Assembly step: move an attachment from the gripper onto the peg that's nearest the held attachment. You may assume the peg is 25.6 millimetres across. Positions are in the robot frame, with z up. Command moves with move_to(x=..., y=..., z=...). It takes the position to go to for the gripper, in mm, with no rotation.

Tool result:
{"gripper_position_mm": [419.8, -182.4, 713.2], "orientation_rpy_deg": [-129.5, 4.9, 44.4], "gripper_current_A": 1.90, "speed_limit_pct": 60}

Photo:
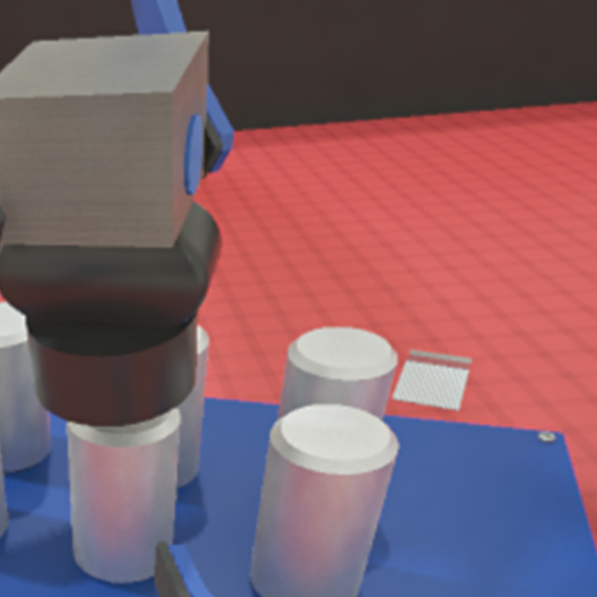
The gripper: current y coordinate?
-182.4 mm

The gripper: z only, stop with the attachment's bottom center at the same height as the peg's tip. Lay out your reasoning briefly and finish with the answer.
Now at [419.8, -182.4, 713.2]
Move by [0.0, 0.0, -10.6]
x: 419.8 + 0.0 = 419.8
y: -182.4 + 0.0 = -182.4
z: 713.2 - 10.6 = 702.6
Final answer: move_to(x=419.8, y=-182.4, z=702.6)

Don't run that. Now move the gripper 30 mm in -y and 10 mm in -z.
move_to(x=419.8, y=-212.4, z=703.2)
